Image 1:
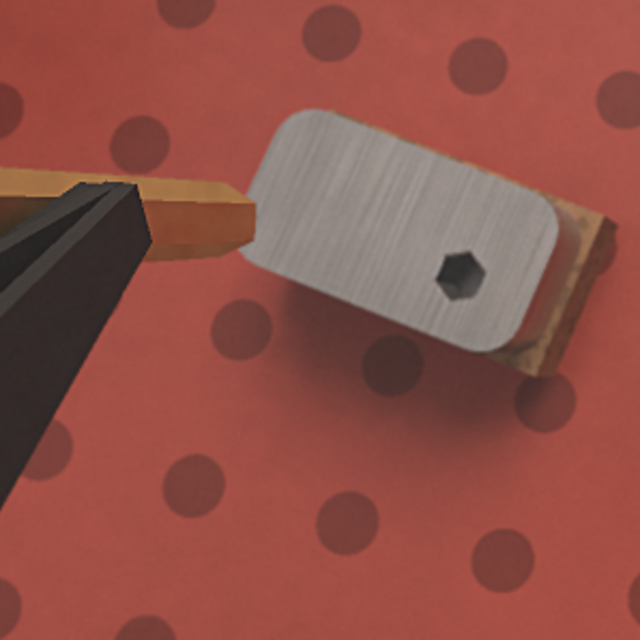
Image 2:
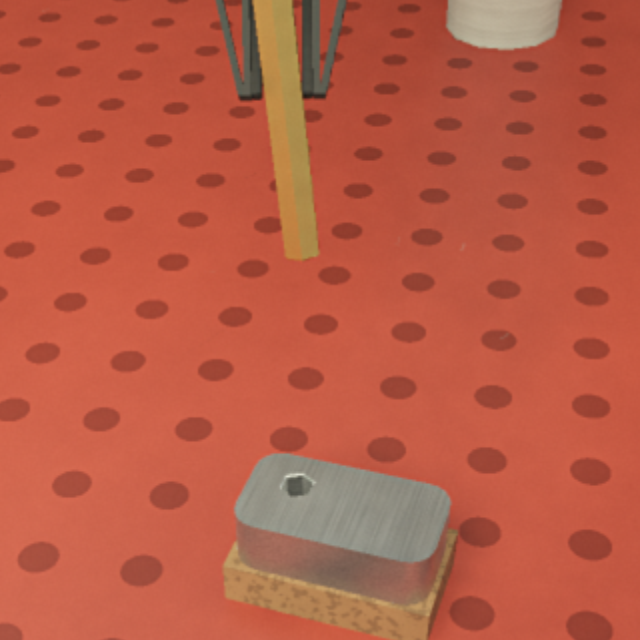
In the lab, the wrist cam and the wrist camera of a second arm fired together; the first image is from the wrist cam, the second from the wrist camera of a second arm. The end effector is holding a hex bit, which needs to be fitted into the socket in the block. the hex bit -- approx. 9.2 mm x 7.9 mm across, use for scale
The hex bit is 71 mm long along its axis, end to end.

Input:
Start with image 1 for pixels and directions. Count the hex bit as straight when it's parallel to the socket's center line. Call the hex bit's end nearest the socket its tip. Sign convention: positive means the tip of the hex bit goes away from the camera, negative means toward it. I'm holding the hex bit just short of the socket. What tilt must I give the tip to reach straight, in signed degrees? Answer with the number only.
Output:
-7
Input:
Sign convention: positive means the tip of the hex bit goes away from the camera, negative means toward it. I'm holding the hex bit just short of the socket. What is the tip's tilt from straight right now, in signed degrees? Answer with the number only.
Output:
7
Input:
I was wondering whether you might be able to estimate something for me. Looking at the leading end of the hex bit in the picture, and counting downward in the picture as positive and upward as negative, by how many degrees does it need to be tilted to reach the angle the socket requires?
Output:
+7°
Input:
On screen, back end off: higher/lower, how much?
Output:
Lower, 7°
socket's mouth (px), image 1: (459, 276)
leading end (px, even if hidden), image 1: (224, 220)
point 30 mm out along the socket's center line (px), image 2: (295, 402)
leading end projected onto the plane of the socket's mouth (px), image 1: (446, 277)
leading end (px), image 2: (302, 254)
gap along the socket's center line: 75 mm
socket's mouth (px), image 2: (297, 484)
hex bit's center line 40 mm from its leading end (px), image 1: (16, 220)
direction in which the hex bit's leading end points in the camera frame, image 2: [0.13, 0.78, 0.61]
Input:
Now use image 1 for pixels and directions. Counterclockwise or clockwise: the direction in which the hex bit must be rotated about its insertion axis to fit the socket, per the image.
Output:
clockwise
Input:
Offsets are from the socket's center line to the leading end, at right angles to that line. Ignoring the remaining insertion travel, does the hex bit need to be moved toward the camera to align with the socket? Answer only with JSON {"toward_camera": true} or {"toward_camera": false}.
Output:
{"toward_camera": true}
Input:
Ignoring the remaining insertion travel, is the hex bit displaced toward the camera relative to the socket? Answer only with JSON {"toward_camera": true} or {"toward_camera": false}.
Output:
{"toward_camera": false}
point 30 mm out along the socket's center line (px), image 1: (393, 258)
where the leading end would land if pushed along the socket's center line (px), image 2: (305, 483)
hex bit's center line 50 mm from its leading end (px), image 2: (276, 33)
